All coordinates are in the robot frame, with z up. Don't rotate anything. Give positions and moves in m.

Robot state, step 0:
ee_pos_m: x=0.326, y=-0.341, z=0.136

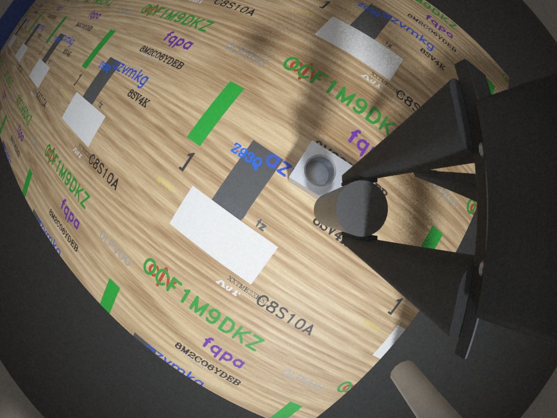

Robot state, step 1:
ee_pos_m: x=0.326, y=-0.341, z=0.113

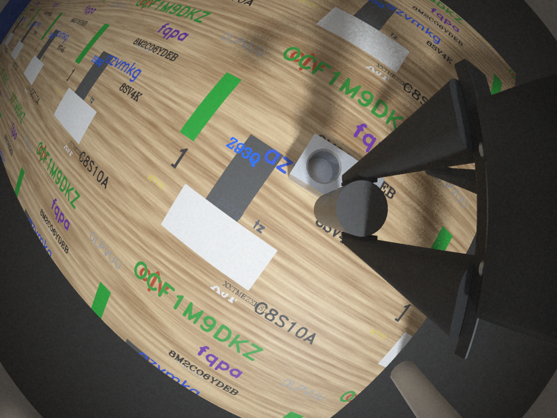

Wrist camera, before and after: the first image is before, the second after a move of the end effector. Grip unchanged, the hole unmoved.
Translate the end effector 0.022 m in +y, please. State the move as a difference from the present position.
x=0.000, y=0.022, z=0.000

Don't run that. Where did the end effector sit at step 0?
x=0.326, y=-0.341, z=0.136
